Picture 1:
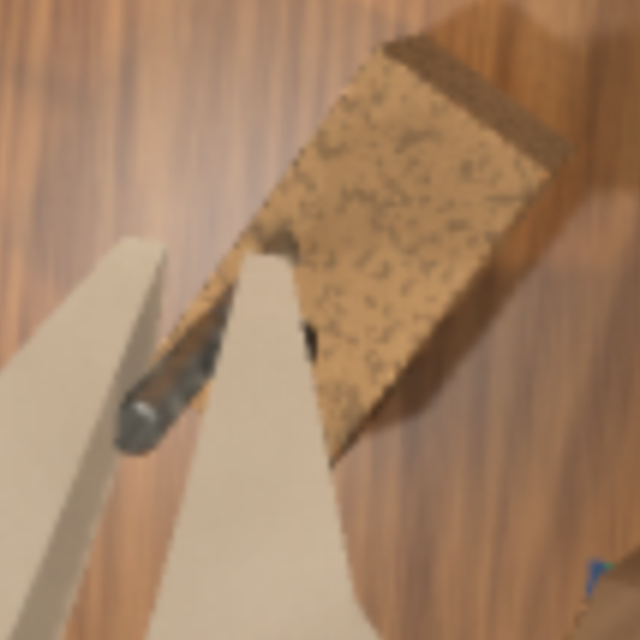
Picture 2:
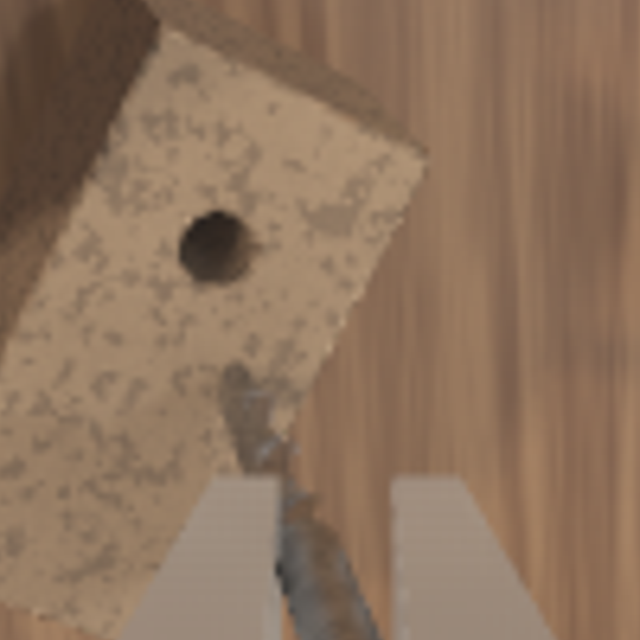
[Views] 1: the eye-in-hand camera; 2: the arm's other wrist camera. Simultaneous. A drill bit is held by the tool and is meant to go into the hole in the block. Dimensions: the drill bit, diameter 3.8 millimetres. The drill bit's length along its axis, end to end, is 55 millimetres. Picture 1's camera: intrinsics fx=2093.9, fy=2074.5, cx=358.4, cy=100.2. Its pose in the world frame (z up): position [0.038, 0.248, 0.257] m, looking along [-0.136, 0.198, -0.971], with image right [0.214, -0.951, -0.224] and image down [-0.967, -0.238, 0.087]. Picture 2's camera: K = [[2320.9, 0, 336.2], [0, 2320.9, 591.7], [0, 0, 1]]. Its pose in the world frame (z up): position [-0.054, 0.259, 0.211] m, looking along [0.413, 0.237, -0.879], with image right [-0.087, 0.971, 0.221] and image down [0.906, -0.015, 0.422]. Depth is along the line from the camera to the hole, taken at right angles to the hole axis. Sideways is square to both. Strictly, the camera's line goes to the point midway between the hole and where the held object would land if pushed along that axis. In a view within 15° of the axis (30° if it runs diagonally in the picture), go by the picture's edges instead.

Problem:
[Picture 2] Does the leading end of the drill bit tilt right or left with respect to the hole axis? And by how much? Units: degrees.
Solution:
2° right
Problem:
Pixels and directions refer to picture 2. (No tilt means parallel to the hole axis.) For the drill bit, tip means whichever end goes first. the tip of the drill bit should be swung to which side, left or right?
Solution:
left
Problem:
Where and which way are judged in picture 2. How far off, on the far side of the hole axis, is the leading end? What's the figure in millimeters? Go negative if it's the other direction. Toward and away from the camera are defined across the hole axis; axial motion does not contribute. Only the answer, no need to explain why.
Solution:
8.8
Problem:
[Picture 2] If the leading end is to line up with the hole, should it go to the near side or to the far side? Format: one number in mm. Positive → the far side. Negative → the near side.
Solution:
-8.8
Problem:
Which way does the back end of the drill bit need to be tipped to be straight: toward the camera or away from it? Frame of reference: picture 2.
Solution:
The back end needs to be tipped away from the camera.
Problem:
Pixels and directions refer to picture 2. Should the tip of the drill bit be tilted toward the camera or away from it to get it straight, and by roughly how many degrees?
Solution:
Toward the camera, 5°
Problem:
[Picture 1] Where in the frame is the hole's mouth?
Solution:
[292, 344]
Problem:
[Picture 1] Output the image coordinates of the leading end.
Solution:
[289, 247]
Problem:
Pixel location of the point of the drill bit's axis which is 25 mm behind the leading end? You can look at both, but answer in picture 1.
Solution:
[230, 317]
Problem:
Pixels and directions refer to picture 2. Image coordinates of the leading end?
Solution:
[242, 386]
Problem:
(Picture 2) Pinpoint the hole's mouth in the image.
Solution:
[217, 250]
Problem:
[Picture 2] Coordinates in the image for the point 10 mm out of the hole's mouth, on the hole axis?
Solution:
[247, 299]
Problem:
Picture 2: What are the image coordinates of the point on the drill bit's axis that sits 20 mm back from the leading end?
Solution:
[281, 487]
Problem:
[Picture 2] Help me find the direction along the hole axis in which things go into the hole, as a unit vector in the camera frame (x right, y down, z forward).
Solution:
[-0.22, -0.42, 0.88]
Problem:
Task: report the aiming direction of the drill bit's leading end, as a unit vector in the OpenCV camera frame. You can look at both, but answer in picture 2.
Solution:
[-0.15, -0.37, 0.92]
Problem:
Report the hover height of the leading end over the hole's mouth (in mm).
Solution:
0.3
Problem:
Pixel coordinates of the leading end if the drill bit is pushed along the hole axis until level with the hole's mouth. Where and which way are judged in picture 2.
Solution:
[241, 384]
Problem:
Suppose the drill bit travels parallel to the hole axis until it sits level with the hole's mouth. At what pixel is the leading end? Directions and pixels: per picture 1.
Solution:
[290, 247]
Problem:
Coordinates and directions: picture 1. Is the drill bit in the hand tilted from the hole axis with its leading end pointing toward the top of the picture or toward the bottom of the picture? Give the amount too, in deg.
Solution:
4° up
